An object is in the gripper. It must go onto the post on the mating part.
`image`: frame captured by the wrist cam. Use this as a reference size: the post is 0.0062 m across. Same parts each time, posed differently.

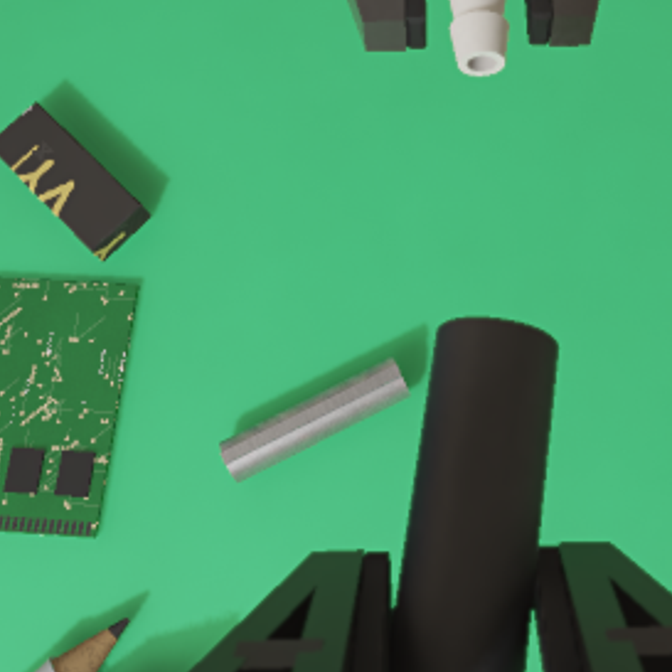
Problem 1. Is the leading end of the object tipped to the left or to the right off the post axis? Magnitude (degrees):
10° right
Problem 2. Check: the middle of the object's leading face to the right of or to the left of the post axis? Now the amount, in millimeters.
0.1 mm right
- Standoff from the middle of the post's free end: 29.7 mm

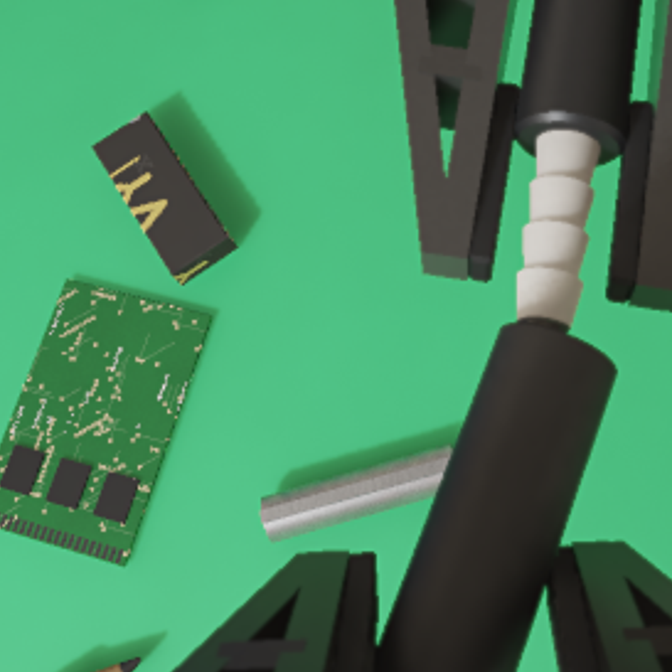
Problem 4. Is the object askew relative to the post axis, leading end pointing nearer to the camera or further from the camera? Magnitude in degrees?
0°
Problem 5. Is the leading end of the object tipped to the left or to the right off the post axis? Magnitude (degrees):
12° right
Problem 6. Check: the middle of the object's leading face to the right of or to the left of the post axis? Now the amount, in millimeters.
1.6 mm right
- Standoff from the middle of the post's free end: 2.0 mm

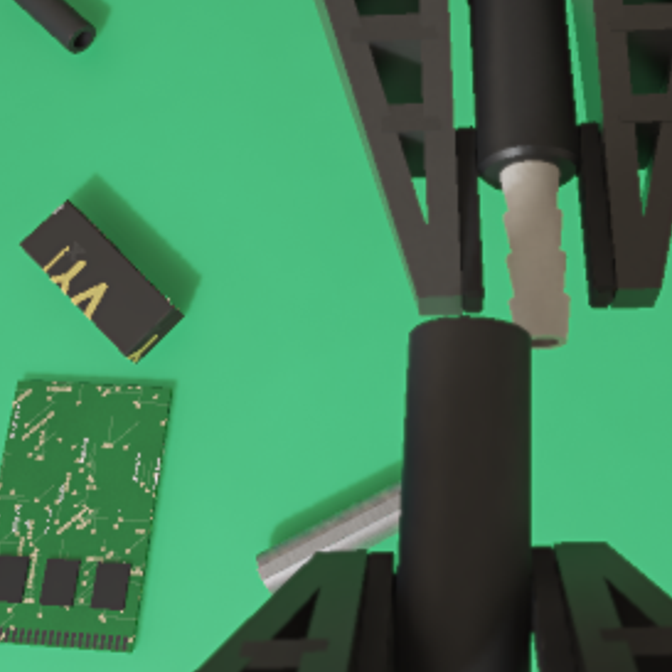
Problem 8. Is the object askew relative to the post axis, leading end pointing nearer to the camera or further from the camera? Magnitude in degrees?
1° further
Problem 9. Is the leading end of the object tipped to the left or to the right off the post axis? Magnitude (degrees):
4° right
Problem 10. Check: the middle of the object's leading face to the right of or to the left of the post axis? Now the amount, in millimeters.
6.8 mm left
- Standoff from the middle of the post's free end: 1.9 mm

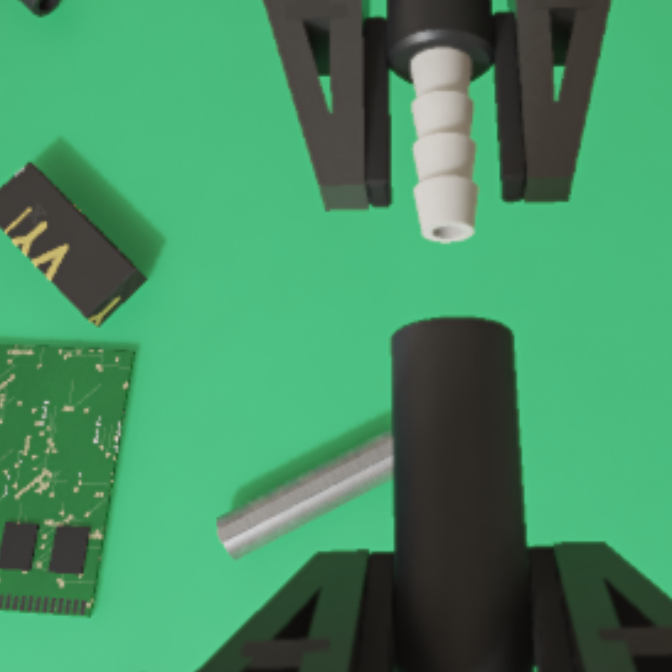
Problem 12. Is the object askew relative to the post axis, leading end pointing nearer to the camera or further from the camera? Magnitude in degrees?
0°
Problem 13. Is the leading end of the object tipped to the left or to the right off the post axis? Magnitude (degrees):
0°
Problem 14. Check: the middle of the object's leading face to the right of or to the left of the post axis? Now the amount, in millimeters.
0.0 mm
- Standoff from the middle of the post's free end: 10.1 mm

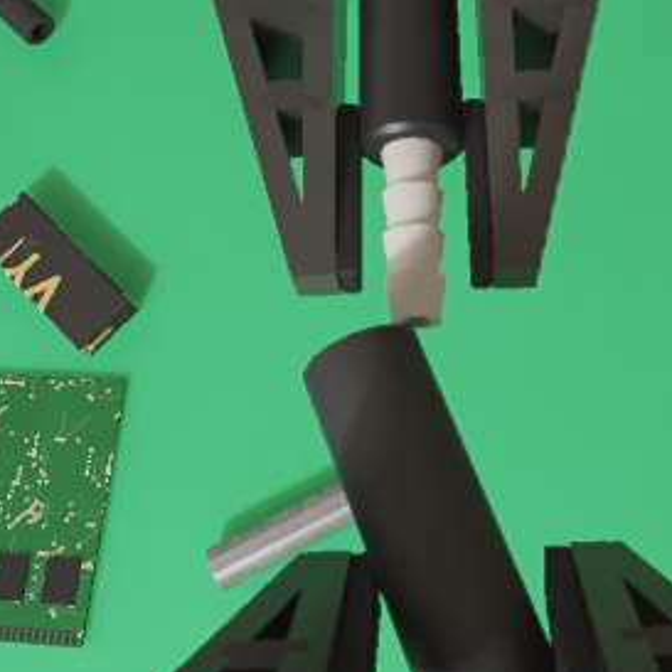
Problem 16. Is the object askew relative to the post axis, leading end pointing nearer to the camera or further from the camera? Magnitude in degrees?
6° further
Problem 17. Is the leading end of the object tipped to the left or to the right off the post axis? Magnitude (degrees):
20° left
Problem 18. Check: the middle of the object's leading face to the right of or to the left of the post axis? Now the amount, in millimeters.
5.4 mm left
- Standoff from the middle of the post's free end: 4.3 mm

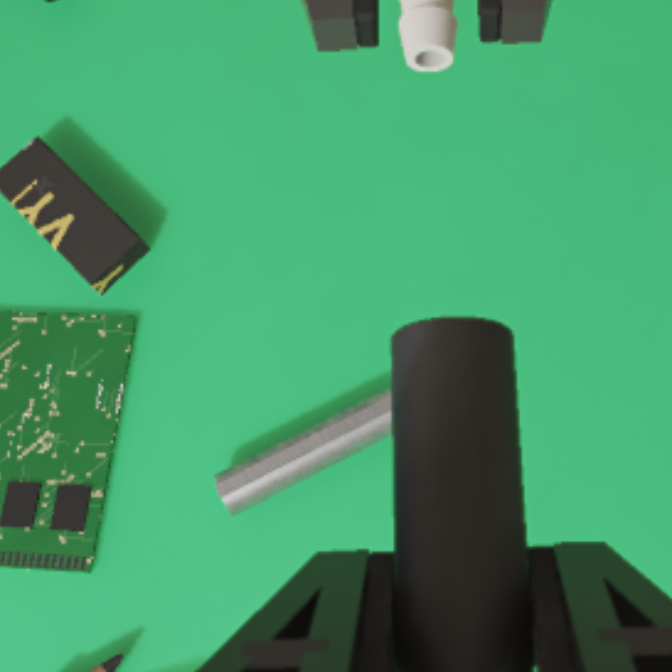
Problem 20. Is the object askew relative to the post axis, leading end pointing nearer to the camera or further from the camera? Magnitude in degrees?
2° nearer
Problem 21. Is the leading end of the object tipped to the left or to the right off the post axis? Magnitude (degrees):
0°
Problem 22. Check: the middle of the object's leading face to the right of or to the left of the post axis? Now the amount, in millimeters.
1.2 mm right
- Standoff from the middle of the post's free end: 30.0 mm
